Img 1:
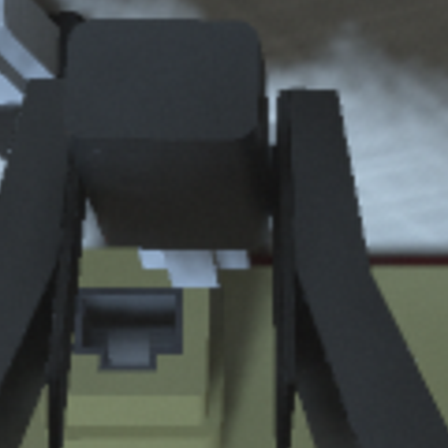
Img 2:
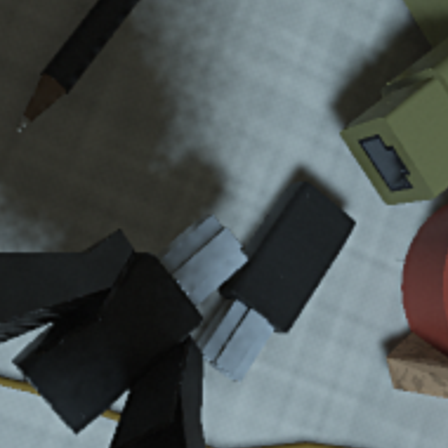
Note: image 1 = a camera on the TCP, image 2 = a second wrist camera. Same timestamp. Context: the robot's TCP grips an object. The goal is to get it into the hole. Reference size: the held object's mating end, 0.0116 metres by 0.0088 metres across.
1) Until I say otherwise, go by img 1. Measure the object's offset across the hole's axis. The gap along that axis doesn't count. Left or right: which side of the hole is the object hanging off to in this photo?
right

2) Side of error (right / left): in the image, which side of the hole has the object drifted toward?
Right

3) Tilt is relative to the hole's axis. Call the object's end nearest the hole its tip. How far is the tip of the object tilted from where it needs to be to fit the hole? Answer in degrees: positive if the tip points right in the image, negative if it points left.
+3°

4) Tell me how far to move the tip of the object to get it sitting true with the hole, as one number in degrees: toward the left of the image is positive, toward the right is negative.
3°

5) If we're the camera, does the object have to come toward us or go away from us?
away from us

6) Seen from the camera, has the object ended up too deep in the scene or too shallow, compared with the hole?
Too shallow

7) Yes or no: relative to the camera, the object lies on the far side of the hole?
No
